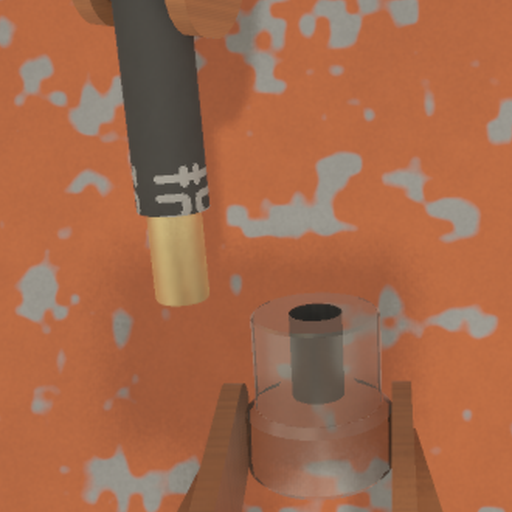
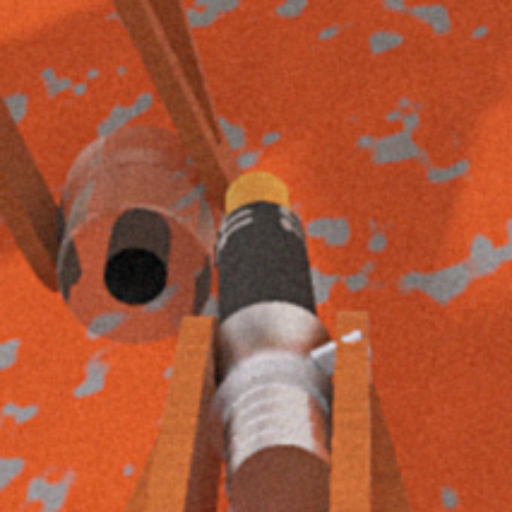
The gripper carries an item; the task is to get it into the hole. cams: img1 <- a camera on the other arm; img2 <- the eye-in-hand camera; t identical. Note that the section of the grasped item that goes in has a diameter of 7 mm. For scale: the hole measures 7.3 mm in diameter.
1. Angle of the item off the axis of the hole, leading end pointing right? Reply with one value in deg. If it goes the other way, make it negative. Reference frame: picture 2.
-1
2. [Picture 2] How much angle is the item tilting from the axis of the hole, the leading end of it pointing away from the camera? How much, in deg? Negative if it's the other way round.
0
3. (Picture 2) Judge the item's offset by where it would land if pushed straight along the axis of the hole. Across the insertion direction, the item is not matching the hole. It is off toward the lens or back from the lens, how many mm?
Toward the lens, 11.6 mm.
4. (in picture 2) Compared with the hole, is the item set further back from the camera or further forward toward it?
Further forward
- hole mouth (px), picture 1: [315, 312]
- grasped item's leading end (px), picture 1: [183, 298]
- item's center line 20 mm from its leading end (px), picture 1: [166, 147]
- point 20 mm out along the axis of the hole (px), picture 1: [309, 166]
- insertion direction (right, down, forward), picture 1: [0.02, 0.94, 0.35]
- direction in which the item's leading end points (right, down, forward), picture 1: [0.04, 0.94, 0.35]
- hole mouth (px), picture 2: [135, 276]
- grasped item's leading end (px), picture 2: [257, 200]
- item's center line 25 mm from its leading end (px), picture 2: [265, 293]
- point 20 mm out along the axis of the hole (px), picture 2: [124, 356]
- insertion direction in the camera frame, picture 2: [-0.10, -0.37, 0.93]
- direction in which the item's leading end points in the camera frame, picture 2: [-0.12, -0.36, 0.92]
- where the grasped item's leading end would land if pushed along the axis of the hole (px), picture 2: [257, 188]
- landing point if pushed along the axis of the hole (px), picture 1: [185, 322]
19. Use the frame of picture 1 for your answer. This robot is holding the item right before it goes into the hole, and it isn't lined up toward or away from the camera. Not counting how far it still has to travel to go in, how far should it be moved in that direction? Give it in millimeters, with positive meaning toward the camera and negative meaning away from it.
-0.9 mm
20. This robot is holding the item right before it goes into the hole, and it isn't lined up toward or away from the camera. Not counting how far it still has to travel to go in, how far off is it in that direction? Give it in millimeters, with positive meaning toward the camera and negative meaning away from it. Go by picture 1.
+0.9 mm
